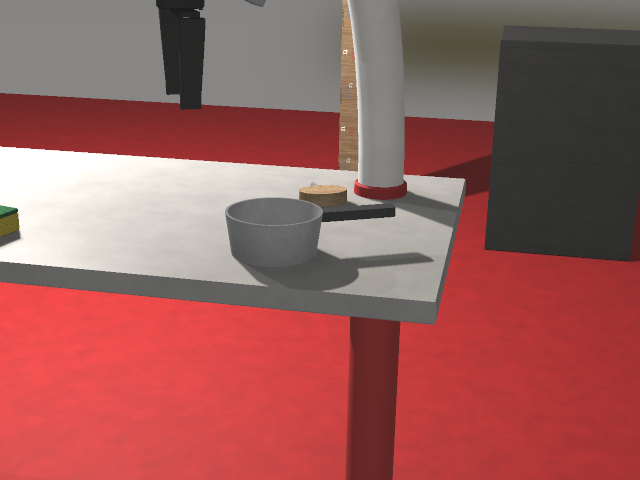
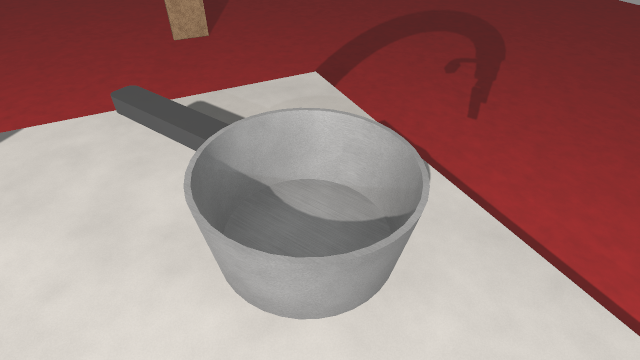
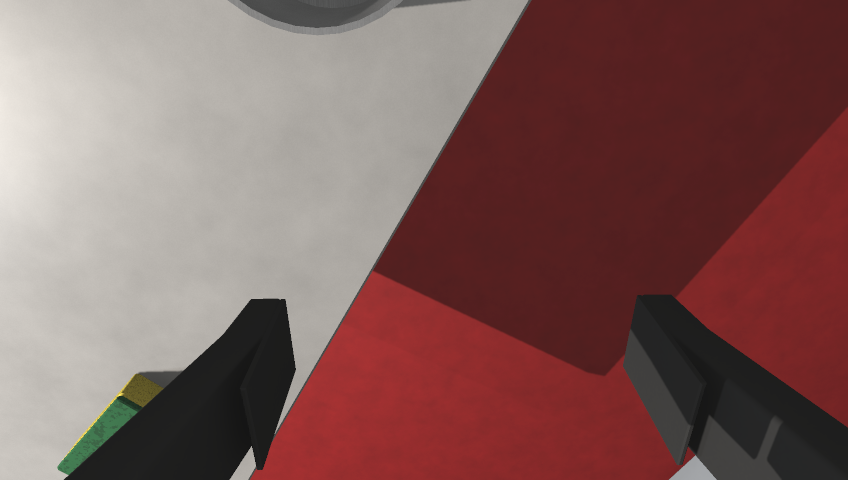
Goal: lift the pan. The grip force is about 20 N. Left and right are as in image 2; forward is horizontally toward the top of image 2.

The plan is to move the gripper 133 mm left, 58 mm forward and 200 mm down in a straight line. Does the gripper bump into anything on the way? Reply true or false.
false
